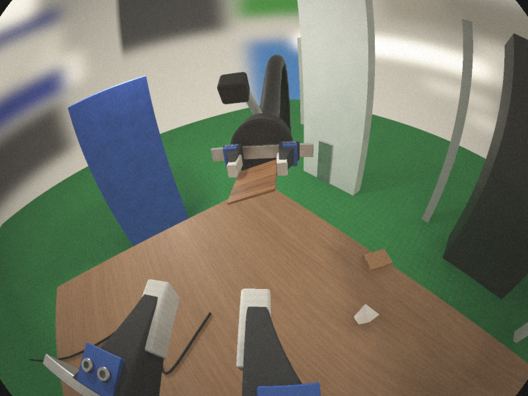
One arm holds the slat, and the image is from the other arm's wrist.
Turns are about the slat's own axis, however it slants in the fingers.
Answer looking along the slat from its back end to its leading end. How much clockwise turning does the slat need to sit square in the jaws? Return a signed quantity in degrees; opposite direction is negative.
-17
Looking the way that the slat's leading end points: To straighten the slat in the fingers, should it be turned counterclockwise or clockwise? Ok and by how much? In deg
Counterclockwise, 17 degrees
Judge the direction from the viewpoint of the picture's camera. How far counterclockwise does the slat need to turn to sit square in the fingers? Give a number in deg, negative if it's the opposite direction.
-17
